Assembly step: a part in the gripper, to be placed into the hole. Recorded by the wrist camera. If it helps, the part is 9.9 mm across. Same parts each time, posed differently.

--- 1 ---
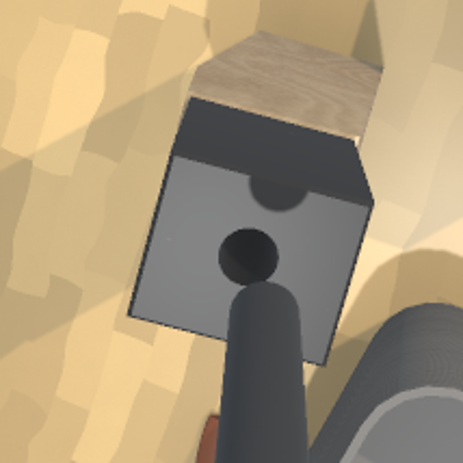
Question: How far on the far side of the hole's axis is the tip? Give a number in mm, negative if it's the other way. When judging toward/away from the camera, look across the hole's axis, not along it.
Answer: -2.6
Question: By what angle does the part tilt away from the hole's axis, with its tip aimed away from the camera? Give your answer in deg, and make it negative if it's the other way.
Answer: 0
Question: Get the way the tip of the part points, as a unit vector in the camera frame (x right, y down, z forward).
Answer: [-0.01, -0.13, 0.99]

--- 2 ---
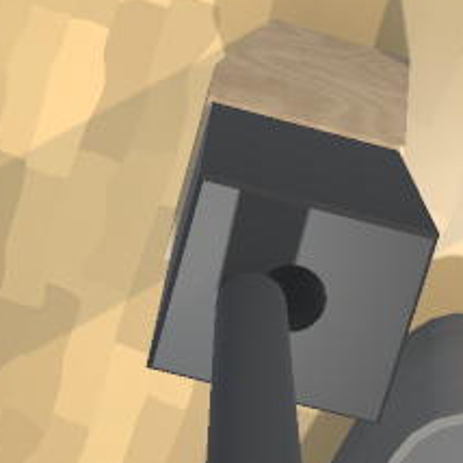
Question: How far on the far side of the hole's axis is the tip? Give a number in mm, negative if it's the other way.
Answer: -0.5
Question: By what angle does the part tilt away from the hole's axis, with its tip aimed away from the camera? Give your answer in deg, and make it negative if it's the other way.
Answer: 0
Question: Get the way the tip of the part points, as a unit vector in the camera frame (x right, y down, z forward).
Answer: [-0.04, -0.16, 0.99]
